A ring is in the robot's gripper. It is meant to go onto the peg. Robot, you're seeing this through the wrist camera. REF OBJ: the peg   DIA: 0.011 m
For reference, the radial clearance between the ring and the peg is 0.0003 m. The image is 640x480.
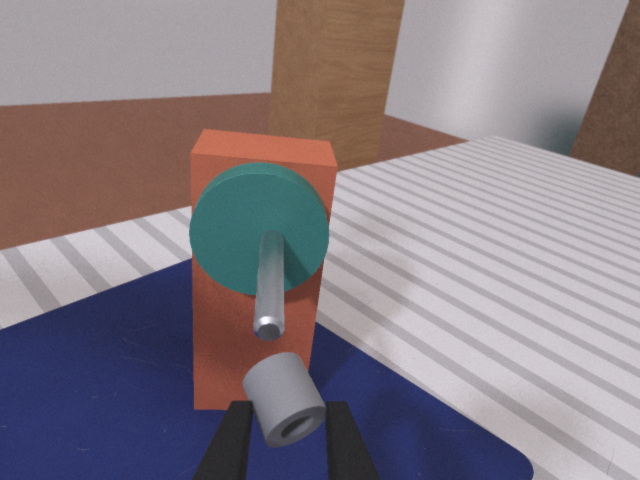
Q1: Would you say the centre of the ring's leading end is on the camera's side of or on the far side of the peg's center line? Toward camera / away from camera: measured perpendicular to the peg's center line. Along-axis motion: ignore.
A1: Far side
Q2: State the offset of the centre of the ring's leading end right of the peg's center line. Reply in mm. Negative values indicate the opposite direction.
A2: 2
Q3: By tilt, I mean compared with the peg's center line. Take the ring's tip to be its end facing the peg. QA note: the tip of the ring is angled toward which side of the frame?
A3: Left
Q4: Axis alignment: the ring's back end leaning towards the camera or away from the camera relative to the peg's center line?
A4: Away
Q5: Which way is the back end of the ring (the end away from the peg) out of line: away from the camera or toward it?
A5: Away from the camera
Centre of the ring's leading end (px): x=272, y=372
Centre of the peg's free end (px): x=268, y=331
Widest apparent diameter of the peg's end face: 22 px
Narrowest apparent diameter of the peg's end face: 17 px
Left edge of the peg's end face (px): x=257, y=331
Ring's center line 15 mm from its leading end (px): x=289, y=409
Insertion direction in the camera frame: [-0.09, -0.48, 0.87]
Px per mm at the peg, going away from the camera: 2.2
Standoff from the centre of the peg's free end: 7 mm
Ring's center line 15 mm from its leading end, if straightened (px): x=271, y=405
